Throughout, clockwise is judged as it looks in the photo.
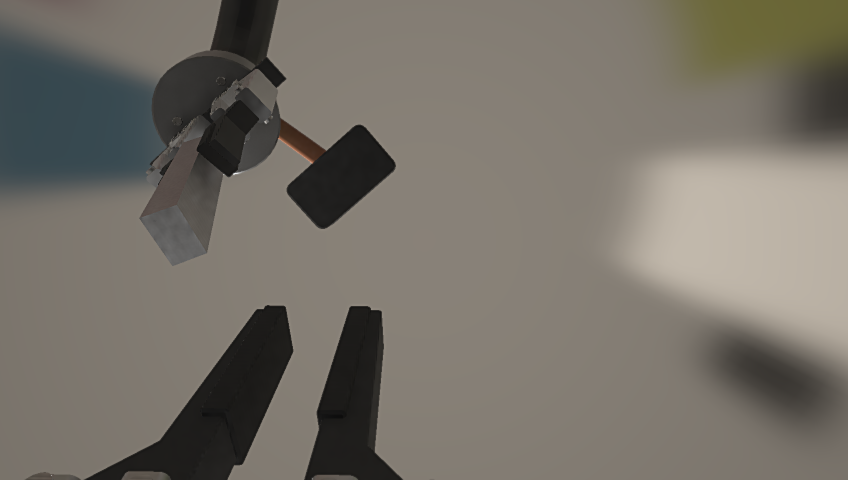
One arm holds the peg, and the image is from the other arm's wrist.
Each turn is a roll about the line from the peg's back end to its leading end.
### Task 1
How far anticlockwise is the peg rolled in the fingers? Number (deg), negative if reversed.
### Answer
-22
